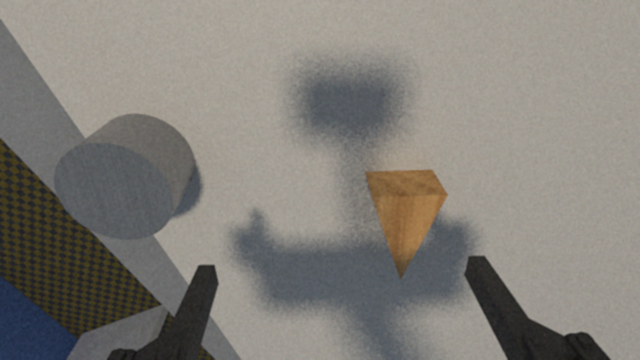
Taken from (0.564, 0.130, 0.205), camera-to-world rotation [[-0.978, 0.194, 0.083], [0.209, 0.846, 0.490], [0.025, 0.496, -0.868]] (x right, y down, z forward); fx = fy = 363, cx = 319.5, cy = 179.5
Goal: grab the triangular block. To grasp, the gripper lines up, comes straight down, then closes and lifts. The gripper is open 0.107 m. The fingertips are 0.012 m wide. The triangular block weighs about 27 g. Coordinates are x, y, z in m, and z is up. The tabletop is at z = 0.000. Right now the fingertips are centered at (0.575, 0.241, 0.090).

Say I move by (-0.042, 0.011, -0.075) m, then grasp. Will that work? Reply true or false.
true

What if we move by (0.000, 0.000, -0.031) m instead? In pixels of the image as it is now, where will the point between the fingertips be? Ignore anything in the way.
(337, 226)

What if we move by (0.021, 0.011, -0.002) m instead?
(301, 293)

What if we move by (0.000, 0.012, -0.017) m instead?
(343, 263)

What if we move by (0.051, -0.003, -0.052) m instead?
(244, 216)
